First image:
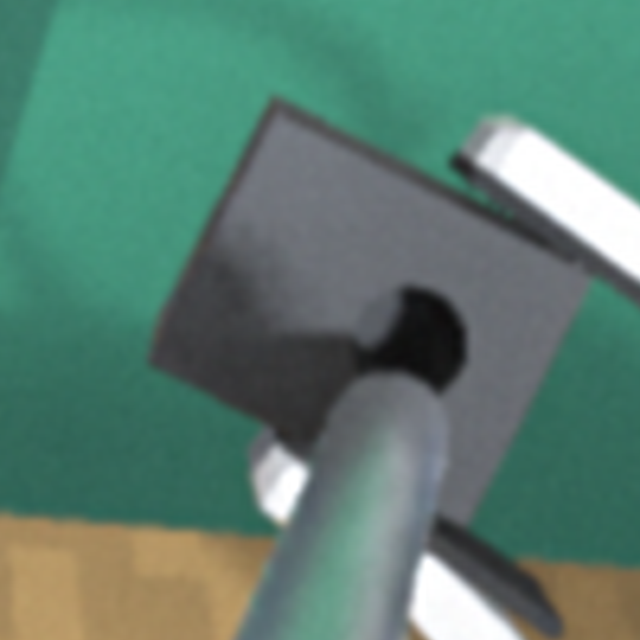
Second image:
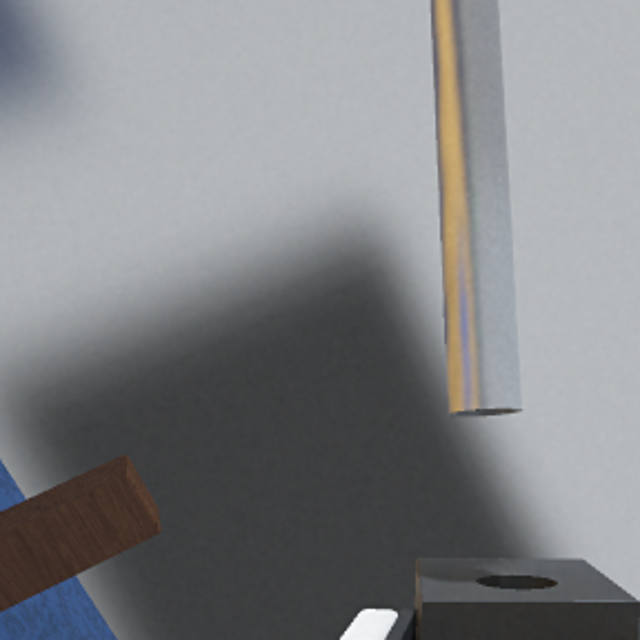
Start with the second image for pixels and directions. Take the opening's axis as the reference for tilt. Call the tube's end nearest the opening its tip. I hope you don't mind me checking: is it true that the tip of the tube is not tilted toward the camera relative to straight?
No
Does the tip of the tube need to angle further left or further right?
Further left
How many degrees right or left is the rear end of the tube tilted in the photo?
5.5° left.
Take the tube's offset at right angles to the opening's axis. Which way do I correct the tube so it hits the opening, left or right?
right
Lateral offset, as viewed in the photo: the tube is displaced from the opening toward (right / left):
Left
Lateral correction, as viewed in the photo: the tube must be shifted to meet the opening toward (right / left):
Right
